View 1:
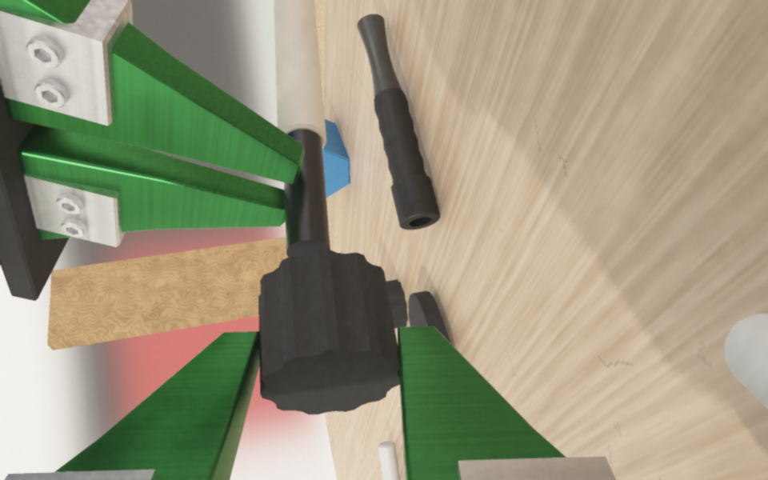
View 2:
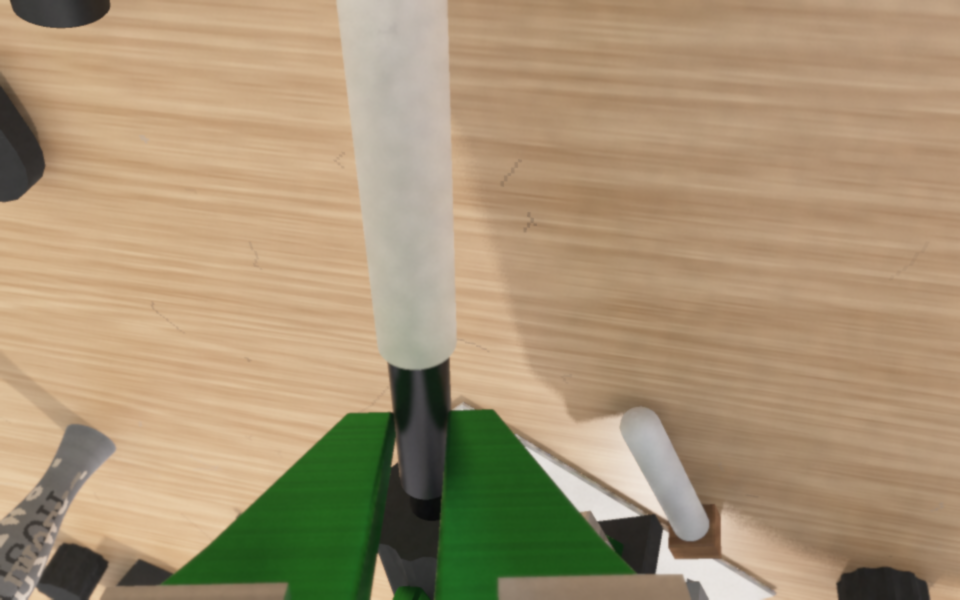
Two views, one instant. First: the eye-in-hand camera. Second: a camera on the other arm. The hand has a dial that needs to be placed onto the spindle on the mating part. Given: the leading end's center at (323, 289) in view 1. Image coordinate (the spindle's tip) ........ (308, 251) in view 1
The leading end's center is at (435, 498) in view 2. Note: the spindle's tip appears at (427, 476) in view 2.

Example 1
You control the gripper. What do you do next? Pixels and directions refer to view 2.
Tilt the dial's tail end 7° left, pivoting on its leading end. Move the dial 1.0 mm left and 1.9 mm towards the camera. Then guide it straight on.
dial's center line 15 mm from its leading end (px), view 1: (330, 365)
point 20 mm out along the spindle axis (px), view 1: (314, 354)
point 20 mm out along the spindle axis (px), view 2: (432, 552)
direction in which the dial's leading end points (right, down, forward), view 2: [-0.12, -0.78, -0.62]
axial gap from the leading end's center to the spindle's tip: 8.1 mm
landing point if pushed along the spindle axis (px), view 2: (433, 465)
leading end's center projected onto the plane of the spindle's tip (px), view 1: (320, 250)

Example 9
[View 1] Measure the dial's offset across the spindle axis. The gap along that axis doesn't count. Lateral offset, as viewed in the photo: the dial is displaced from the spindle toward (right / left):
Right

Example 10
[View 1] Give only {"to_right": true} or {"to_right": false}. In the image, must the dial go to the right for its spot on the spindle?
{"to_right": false}
